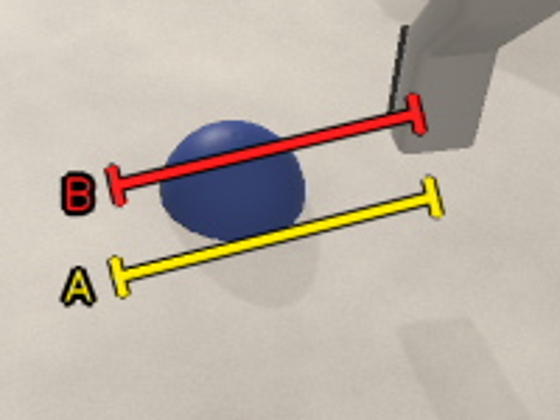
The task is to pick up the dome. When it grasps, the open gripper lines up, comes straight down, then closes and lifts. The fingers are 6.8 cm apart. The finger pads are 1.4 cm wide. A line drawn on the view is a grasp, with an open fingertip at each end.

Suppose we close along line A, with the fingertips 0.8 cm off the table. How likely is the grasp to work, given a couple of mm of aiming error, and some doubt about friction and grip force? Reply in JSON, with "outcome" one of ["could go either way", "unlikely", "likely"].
{"outcome": "unlikely"}
